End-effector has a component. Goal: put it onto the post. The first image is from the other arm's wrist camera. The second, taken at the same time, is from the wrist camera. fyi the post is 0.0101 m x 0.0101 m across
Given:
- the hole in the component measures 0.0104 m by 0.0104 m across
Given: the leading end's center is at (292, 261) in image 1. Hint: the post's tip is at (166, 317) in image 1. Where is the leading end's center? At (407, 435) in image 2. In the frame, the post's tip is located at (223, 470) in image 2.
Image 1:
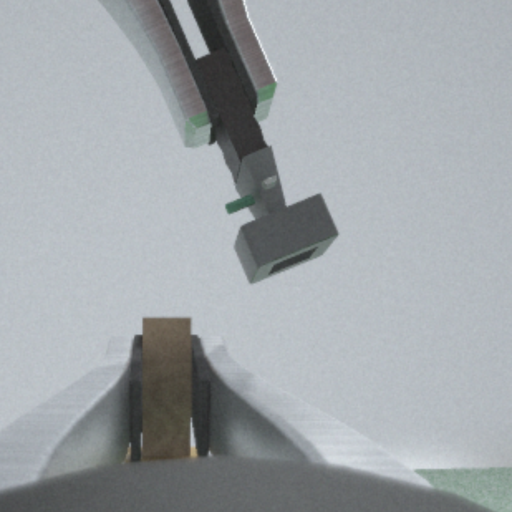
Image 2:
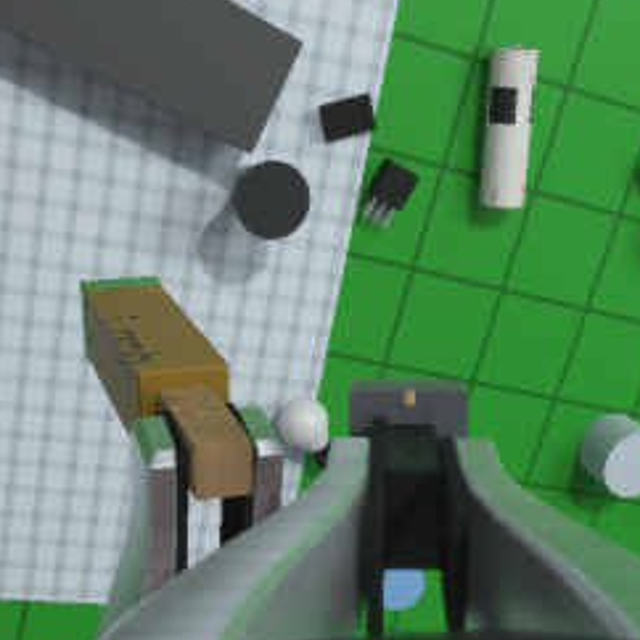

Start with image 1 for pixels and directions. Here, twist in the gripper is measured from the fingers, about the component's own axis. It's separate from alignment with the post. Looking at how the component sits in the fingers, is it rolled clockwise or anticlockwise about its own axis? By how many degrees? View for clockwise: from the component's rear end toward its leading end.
0°

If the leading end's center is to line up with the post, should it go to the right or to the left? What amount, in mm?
left, 27.4 mm

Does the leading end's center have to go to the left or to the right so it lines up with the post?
left

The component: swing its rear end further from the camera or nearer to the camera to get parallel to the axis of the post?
nearer

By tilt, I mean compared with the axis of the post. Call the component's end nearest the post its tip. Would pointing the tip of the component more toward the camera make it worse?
Yes

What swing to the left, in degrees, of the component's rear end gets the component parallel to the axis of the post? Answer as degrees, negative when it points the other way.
-23

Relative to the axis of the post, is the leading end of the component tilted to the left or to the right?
right

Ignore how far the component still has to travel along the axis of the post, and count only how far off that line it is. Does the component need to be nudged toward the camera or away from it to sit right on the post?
Toward it

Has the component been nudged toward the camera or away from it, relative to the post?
Away from it
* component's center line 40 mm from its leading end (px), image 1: (223, 102)
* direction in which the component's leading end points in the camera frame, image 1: [0.38, 0.92, -0.09]
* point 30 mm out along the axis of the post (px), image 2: (274, 546)
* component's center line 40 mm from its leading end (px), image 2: (411, 502)
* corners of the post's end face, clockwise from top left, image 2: (193, 446), (252, 439), (252, 493), (195, 501)
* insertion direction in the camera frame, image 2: [-0.35, -0.40, 0.85]
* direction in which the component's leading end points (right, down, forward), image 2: [0.03, -0.28, 0.96]
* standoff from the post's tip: 12.7 mm
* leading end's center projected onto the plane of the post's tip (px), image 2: (379, 409)
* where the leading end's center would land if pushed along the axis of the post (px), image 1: (291, 317)
